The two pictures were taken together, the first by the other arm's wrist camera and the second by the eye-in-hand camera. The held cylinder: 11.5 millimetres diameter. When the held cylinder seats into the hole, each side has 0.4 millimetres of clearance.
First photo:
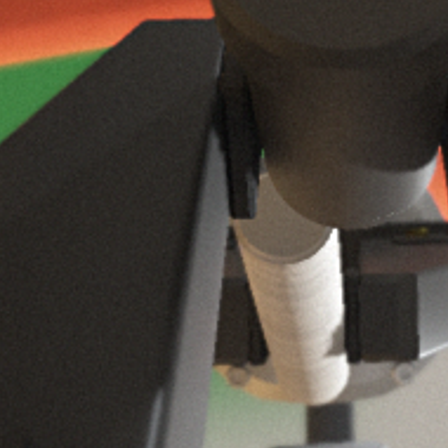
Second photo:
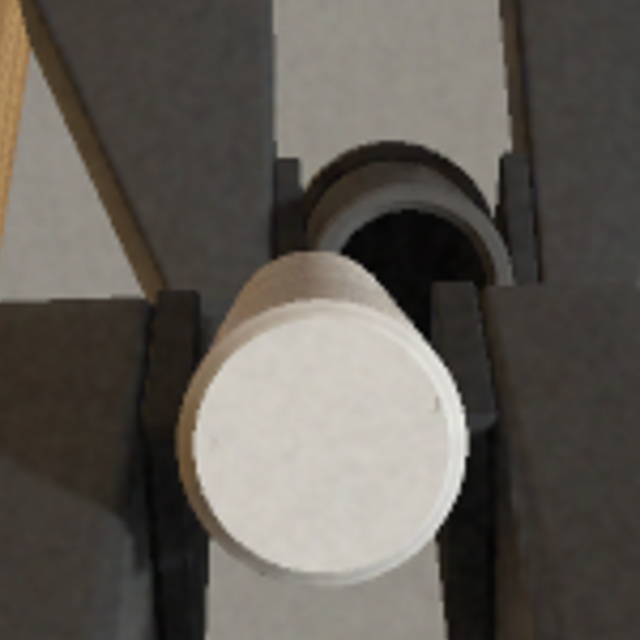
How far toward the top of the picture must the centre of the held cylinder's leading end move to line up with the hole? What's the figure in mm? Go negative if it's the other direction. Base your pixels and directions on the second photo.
0.7
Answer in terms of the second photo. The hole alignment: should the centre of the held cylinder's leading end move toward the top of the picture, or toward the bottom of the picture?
up
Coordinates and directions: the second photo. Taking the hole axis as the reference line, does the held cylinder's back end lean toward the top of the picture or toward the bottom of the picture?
up
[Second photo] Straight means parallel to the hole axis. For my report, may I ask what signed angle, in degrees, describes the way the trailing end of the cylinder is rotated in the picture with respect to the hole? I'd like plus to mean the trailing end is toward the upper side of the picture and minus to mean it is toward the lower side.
+4°
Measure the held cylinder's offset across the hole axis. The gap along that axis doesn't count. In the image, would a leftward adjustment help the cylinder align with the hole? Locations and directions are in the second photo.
No
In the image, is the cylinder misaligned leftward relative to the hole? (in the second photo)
Yes
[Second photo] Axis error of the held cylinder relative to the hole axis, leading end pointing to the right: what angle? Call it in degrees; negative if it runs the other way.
0
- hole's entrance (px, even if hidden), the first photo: (350, 147)
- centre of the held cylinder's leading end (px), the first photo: (283, 214)
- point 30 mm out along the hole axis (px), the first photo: (353, 237)
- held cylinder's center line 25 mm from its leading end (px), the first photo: (296, 284)
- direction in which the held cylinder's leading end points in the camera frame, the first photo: [-0.01, -0.47, -0.88]
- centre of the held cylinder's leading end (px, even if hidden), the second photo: (312, 333)
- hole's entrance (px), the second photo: (409, 288)
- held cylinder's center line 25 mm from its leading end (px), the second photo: (314, 360)
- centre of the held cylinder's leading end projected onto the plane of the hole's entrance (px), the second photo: (311, 297)
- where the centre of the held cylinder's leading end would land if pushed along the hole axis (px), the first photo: (270, 144)
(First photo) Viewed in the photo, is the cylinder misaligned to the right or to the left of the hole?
Left
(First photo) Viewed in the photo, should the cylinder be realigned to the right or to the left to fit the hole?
Right
